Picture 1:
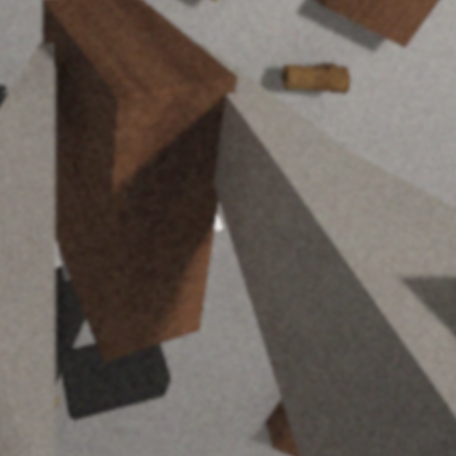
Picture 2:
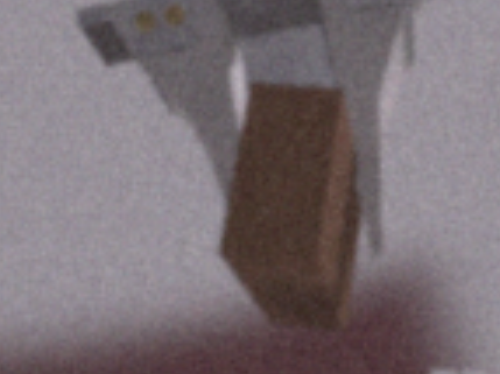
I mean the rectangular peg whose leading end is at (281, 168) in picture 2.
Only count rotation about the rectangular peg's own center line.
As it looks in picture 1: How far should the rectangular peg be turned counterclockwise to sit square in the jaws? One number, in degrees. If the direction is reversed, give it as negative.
-17.5

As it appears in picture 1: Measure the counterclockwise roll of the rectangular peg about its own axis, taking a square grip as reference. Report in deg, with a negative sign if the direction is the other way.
+17.5

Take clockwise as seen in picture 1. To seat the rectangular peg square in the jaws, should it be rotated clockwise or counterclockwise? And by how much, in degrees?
Clockwise, 17.5°
